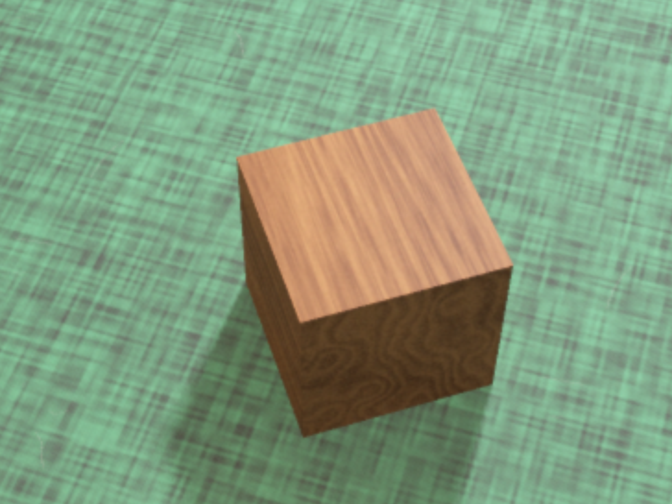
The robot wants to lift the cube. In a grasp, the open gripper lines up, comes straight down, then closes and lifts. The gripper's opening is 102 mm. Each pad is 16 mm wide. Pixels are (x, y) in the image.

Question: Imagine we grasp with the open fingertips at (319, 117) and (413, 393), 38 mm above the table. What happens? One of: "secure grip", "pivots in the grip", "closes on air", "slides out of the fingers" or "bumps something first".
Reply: secure grip
